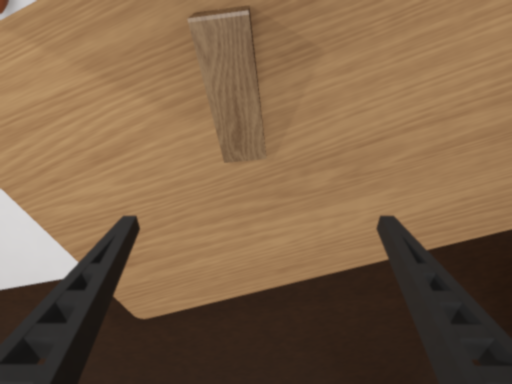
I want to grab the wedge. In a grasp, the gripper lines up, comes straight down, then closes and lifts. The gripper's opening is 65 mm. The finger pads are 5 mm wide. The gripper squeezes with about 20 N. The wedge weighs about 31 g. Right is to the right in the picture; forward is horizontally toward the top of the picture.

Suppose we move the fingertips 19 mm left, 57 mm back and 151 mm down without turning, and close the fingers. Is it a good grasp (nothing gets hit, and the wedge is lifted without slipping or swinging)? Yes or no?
No

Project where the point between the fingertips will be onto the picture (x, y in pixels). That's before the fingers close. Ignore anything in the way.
[232, 147]
